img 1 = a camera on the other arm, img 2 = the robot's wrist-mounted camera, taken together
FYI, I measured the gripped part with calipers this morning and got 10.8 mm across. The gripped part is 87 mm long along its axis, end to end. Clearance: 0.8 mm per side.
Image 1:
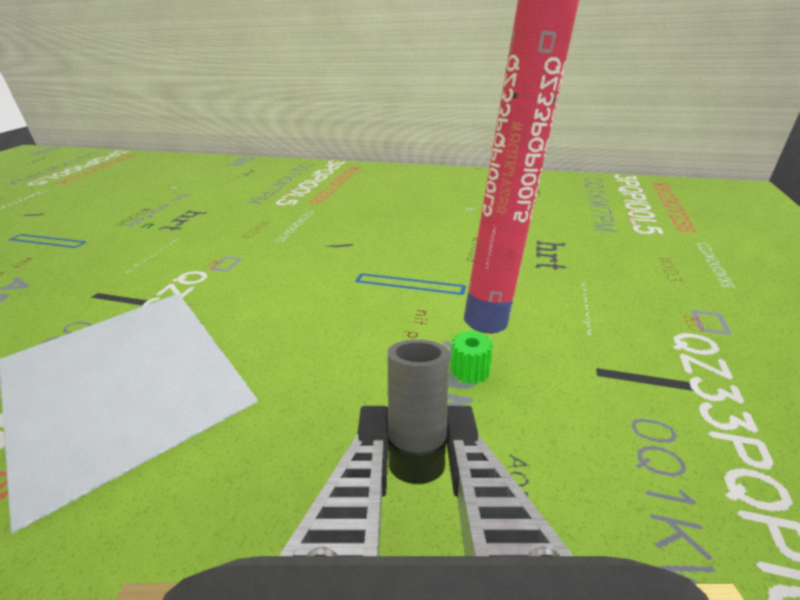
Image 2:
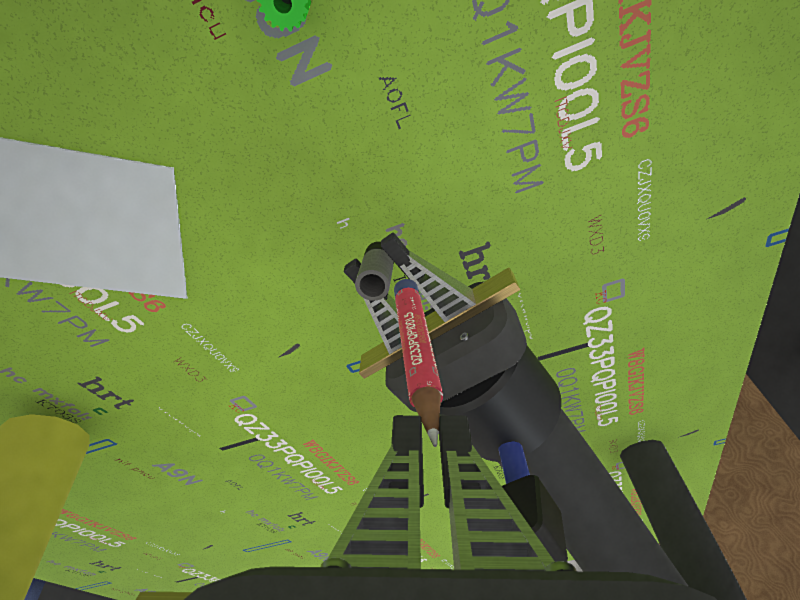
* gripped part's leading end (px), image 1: (484, 324)
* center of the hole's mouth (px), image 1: (418, 351)
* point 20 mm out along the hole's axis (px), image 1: (419, 279)
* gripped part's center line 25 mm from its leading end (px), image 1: (503, 226)
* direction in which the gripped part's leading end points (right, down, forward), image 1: [-0.09, 0.91, 0.42]
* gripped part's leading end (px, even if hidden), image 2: (405, 288)
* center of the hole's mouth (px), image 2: (372, 285)
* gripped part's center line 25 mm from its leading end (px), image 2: (411, 319)
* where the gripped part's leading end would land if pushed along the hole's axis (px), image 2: (406, 278)
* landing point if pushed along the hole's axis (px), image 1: (482, 362)
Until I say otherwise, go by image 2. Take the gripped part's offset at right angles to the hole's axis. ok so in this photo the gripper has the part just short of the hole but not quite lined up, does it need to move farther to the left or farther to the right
farther to the left
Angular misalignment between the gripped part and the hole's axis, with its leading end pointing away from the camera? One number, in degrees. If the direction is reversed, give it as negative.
-1
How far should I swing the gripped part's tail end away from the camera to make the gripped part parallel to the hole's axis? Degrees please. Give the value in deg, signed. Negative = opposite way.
-1
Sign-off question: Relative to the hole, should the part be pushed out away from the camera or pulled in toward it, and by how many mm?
Out away from the camera, 7.3 mm
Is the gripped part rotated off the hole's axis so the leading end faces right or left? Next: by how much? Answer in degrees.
9° left
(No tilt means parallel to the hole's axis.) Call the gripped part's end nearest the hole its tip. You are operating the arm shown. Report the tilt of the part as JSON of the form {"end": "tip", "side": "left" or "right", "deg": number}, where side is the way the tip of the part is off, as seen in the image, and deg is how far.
{"end": "tip", "side": "left", "deg": 9}
